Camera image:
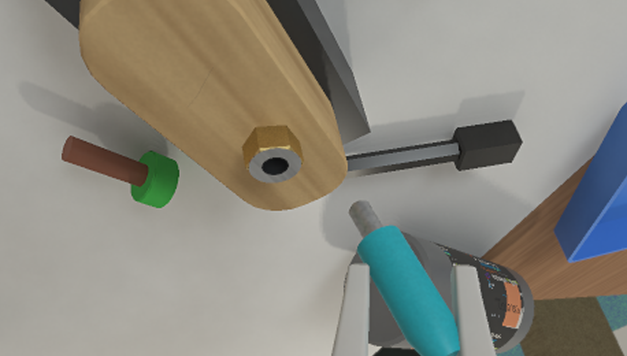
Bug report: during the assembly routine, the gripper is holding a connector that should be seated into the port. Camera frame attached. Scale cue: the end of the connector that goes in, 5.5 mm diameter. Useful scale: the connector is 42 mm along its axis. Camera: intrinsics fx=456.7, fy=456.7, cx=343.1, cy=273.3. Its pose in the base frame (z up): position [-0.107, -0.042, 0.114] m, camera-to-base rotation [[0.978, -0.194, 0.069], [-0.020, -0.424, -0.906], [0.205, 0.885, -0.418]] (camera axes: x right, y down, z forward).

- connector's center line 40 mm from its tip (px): (443, 350)

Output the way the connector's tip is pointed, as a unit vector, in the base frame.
[-0.23, -0.04, -0.97]
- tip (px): (357, 205)

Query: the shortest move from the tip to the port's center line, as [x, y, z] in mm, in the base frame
[-17.1, 13.6, 0.0]
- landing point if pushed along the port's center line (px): (352, 189)
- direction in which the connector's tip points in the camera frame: [-0.42, -0.80, 0.42]
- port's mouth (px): (275, 166)

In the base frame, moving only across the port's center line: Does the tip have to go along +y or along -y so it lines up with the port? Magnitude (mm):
+y, 13.6 mm
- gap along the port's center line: 5.0 mm
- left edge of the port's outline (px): (262, 169)

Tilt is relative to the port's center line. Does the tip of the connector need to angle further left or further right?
Further right

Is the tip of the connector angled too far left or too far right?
Too far left

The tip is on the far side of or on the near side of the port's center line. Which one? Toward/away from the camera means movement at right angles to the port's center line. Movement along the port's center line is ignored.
far side

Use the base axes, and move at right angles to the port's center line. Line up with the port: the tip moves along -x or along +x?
-x
